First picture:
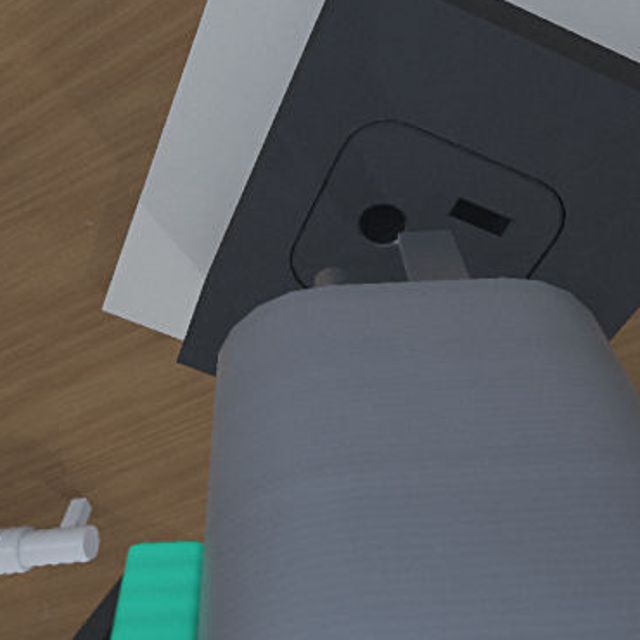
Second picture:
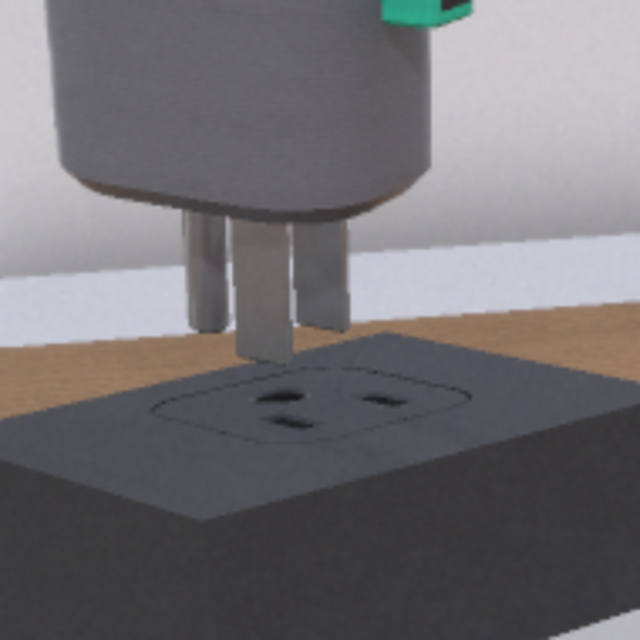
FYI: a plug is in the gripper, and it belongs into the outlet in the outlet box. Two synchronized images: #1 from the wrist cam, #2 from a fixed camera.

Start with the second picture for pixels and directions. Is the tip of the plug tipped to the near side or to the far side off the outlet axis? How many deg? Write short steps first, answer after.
If it were straight, the plug would be seen about 79° from end-on
It's seen about 71° from end-on
Its tail end leans 79 - 71 = 8° to the near side, so its tip points to the far side
Answer: 8° to the far side
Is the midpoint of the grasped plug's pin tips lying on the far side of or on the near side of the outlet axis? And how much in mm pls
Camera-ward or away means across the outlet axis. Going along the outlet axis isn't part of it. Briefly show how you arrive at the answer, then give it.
The second picture: tip at [254, 336], outlet at [310, 403]
The first picture: tip at [379, 277], outlet at [422, 242]
Let g be the gap along the axis, d the offset away from the second picture's camera, and s the offset to the right in the second picture
s ≈ -5.4 mm
In the second picture it looks 7.7 mm out along the axis: 0.97 g + 0.22 d = 7.7
In the first picture it looks 3.7 mm out along the axis: 0.52 g - 0.79 d - 0.32 s = 3.7
Solving: g = 7.4 mm, d = 2.4 mm
Answer: 2.4 mm to the far side
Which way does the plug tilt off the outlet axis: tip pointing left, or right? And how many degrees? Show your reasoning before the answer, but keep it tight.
Tip at [254, 336]
30 mm back along its center line: [241, 61]
If it were straight, that would be at [222, 55]
The difference has a component of 19.0 px right
At about 9.46 px/mm, that's 19.0 / 9.46 = 2.0 mm
Its tail end leans asin(2.0 / 30) = 4° that way, so its tip points left
Answer: 4° left
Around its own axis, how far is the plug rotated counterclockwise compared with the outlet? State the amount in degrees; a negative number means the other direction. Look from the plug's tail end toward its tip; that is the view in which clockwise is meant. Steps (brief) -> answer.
Across its tip, its midline runs from [191, 325] to [318, 349]
Matched to the outlet, that would run from [212, 317] to [298, 356]
So it's rolled about 24° counterclockwise
Answer: 24
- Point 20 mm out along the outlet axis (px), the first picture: [434, 337]
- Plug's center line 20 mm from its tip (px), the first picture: [406, 399]
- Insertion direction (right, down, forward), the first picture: [0.09, -0.50, 0.86]
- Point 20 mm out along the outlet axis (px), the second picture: [291, 221]
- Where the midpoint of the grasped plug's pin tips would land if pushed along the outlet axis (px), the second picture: [262, 402]
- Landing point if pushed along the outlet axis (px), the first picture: [378, 246]
